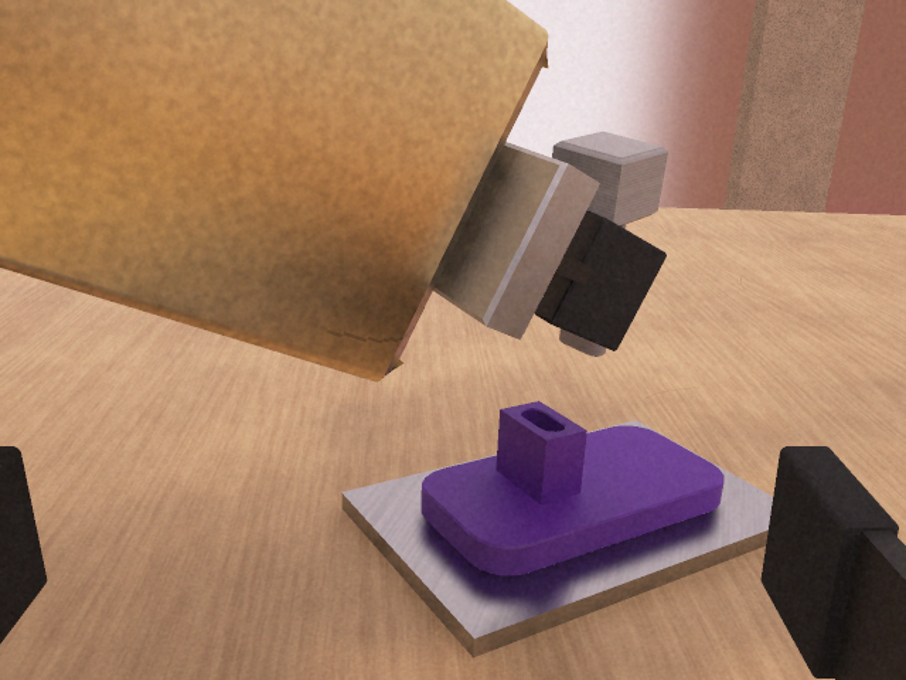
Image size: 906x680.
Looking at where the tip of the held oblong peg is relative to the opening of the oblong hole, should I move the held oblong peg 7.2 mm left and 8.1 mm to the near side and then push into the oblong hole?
No. Swing the held oblong peg's upper end 2.2 degrees left and 7.6 degrees to the far side, pivoting on its bottom. Turn it 15.4 degrees clockwise, as seen from its upper end. Then make that move, and guide it straight in.
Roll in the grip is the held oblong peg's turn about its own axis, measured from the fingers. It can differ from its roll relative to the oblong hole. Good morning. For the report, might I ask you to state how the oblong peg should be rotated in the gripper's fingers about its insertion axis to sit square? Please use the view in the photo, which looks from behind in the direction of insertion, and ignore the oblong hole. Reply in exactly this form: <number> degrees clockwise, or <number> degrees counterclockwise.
15.3 degrees clockwise
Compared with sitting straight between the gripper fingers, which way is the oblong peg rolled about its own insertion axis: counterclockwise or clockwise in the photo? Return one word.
counterclockwise
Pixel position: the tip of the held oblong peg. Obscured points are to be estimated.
(581, 346)
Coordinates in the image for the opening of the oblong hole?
(542, 419)
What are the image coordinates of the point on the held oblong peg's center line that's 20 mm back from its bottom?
(594, 264)
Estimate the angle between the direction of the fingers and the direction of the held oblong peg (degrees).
61.2
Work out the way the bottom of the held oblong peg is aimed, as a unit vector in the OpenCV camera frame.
[-0.06, 0.88, 0.47]
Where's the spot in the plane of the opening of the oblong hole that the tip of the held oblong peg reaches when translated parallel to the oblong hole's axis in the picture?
(575, 408)
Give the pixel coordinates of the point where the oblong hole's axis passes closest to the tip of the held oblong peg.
(548, 355)
